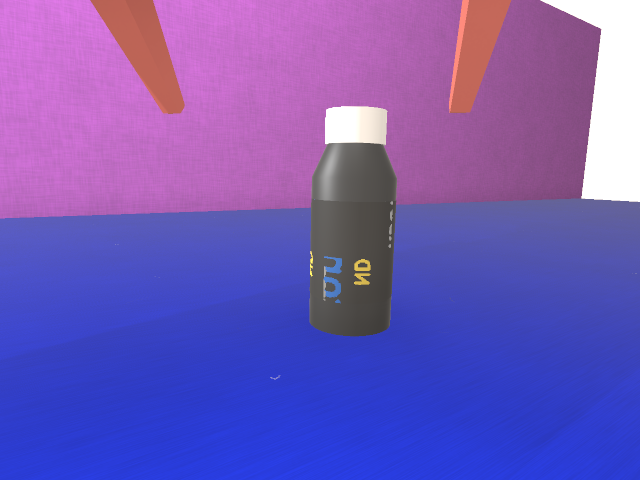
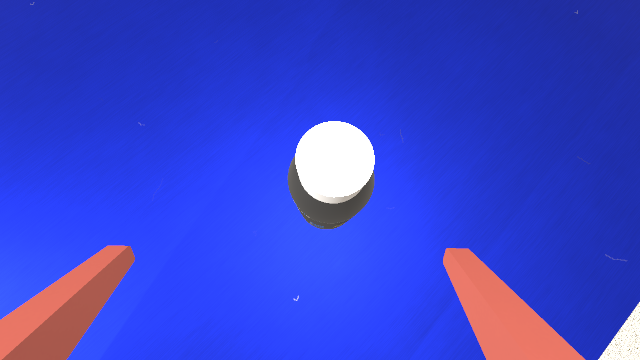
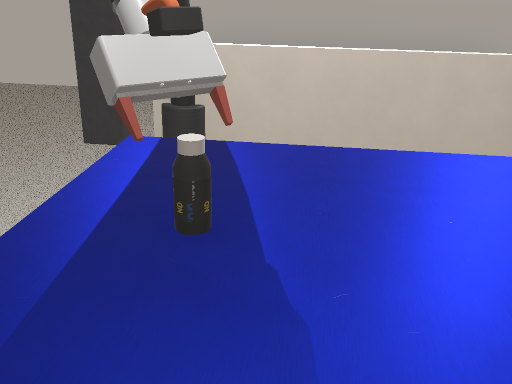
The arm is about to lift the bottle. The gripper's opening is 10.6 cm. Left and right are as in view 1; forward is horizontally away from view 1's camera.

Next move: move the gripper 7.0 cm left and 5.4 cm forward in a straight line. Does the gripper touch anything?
Yes.
